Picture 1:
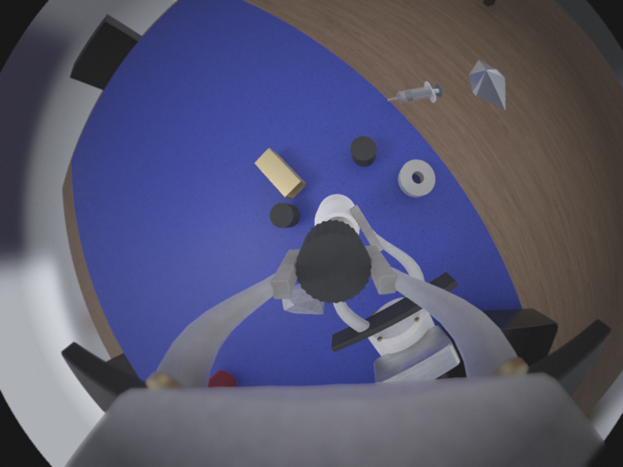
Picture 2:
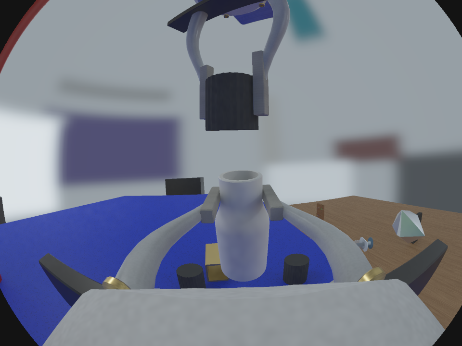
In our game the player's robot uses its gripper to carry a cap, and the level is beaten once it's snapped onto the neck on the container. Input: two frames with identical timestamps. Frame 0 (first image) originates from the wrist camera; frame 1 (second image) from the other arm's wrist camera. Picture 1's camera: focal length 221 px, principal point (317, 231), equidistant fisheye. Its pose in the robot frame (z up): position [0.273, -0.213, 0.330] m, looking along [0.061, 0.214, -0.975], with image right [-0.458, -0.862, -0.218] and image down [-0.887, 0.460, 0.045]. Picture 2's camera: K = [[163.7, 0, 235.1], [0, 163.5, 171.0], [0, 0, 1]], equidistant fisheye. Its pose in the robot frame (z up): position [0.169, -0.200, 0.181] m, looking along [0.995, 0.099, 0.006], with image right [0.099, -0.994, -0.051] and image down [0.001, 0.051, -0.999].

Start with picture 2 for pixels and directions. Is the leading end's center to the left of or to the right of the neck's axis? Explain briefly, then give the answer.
Leading end at (232, 129), neck at (240, 174)
Gap along the axis ≈ 28.9 mm
Pushed straight on, it lands at (234, 174)
Its miss has a component of 6.2 px left
Scale that way ≈ 1.54 px/mm
Offset = 6.2 / 1.54 = 4.0 mm
Final answer: Left
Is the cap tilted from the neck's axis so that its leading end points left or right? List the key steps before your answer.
Leading end at (232, 129)
30 mm back along its center line: (231, 83)
If it were straight, that would be at (229, 83)
The difference has a component of 1.8 px right
At about 1.6 px/mm, that's 1.8 / 1.6 = 1.1 mm
Its tail end leans asin(1.1 / 30) = 2° that way, so its leading end points left
Final answer: Left
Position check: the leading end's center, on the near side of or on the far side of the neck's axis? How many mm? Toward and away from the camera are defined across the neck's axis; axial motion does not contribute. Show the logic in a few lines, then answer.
Picture 2: leading end at (232, 129), neck at (240, 174)
Picture 1: leading end at (332, 248), neck at (338, 233)
Let g be the gap along the axis, d the offset away from picture 2's camera, and s the offset to the right in picture 2
s ≈ -4.0 mm
In picture 2 it looks 28.1 mm out along the axis: 0.96 g + 0.27 d + 0.01 s = 28.1
In picture 1 it looks 8.4 mm out along the axis: 0.26 g - 0.84 d - 0.47 s = 8.4
Solving: g = 29.0 mm, d = 1.2 mm
Final answer: 1.2 mm to the far side
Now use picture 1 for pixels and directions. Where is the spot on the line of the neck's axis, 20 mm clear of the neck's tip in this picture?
(339, 241)
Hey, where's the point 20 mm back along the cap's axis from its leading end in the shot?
(333, 260)
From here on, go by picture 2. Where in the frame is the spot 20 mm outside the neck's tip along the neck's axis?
(239, 143)
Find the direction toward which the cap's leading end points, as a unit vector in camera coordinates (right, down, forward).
[0.01, 0.97, 0.23]
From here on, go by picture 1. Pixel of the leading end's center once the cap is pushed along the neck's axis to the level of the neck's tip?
(332, 234)
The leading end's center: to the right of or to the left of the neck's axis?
Left
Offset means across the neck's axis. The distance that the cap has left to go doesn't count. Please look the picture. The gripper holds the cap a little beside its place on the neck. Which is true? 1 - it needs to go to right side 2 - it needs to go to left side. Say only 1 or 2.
1
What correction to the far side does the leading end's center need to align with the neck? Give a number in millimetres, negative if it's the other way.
-1.1
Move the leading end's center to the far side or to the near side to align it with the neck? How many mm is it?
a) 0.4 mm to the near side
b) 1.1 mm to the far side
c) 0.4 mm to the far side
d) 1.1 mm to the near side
d
